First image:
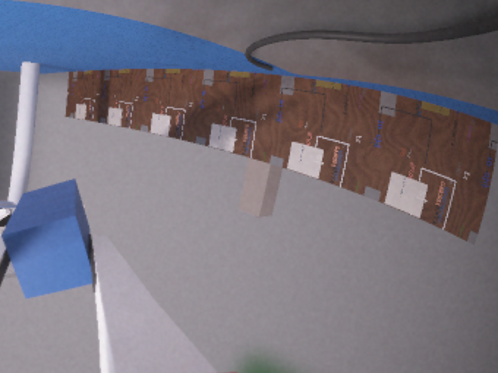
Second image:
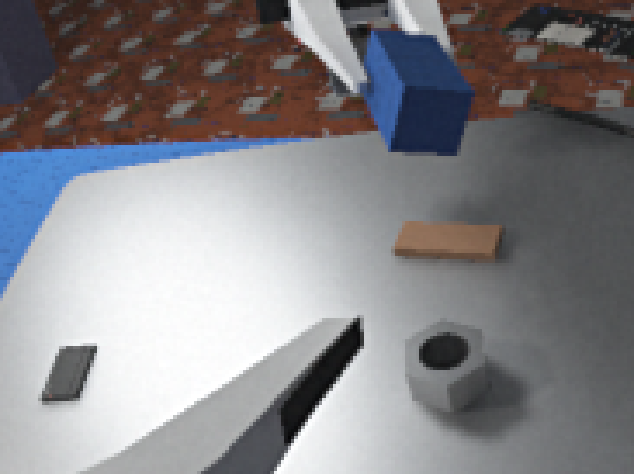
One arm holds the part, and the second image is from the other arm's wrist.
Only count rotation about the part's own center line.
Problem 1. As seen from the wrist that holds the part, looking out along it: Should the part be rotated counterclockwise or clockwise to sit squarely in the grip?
clockwise
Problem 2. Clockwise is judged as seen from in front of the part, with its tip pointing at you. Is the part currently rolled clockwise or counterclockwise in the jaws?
clockwise
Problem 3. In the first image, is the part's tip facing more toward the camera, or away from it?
away
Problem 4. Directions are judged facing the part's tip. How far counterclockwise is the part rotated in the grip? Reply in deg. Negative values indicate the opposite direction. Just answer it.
-16
